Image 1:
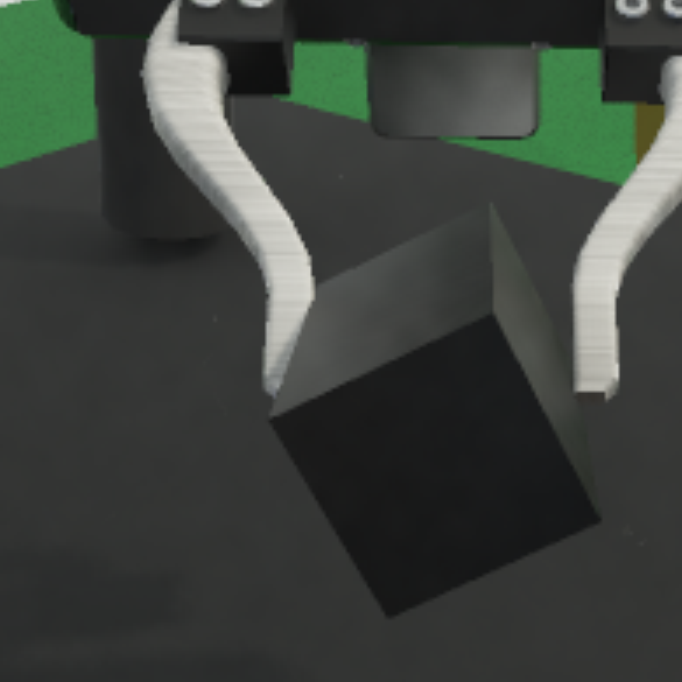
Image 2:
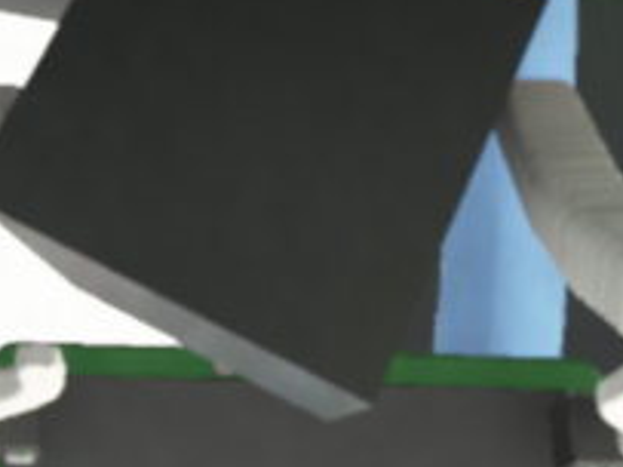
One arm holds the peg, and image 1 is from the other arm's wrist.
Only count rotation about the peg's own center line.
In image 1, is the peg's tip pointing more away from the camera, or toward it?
Toward
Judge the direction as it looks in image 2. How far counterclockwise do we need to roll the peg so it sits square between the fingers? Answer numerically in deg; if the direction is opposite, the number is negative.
+26.7
